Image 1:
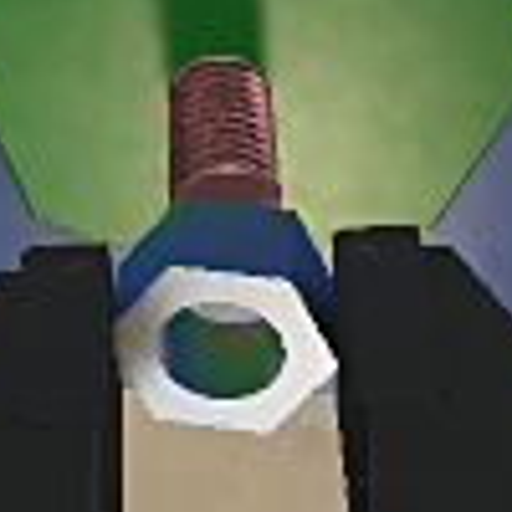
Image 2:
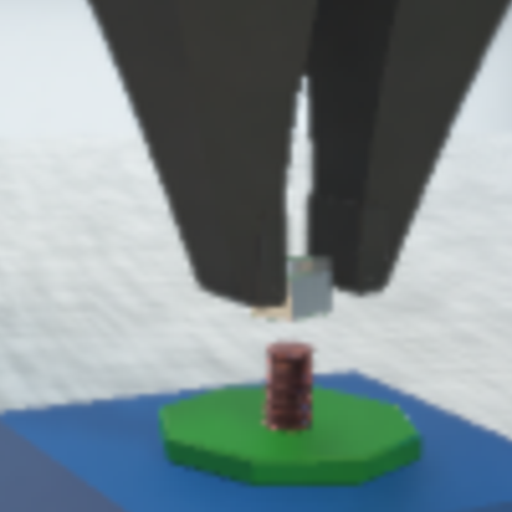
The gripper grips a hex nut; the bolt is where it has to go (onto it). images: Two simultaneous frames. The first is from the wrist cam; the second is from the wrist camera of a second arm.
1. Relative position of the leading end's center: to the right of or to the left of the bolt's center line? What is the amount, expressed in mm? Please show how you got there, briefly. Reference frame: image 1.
Leading end at [229, 275], bolt at [226, 213]
Gap along the axis ≈ 6.2 mm
Pushed straight on, it lands at [226, 212]
Its miss has a component of 0.0 px to the left
Scale that way ≈ 14.56 px/mm
Offset = 0.0 / 14.56 = 0.0 mm
=> 0.0 mm
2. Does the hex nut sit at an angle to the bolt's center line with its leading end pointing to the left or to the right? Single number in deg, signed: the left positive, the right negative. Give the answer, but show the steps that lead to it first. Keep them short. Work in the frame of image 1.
Leading end at [229, 275]
10 mm back along its center line: [216, 389]
If it were straight, that would be at [236, 390]
The difference has a component of 20.1 px to the left
At about 16.32 px/mm, that's 20.1 / 16.32 = 1.2 mm
Its tail end leans asin(1.2 / 10) = 7° that way, so its leading end points to the right
=> -7
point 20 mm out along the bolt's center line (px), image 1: [239, 438]
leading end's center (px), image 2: [292, 308]
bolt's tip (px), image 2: [290, 346]
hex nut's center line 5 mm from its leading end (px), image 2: [290, 278]
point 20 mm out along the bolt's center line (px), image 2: [295, 223]
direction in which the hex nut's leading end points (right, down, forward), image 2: [0.07, 0.95, 0.31]
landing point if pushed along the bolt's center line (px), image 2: [290, 346]
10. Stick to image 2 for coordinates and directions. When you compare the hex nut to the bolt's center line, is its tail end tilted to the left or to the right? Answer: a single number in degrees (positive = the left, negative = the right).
6
